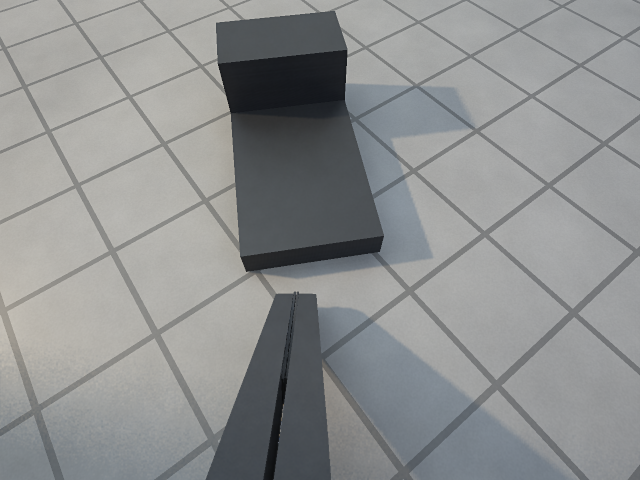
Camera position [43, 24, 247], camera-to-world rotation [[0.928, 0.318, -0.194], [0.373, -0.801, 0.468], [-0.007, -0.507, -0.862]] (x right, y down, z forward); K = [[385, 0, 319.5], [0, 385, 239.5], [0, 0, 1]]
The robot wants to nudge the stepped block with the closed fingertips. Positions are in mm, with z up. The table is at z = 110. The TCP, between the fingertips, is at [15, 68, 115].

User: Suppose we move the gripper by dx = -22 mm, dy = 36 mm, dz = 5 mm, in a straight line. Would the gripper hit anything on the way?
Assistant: Yes
